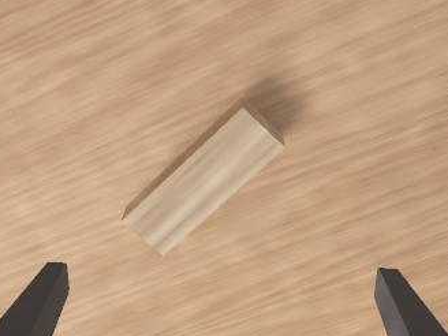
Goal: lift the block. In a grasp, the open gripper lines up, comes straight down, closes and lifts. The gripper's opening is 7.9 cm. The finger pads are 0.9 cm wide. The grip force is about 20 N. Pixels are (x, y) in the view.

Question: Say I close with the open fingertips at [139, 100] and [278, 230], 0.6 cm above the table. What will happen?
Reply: It's held firmly, and lifts cleanly.
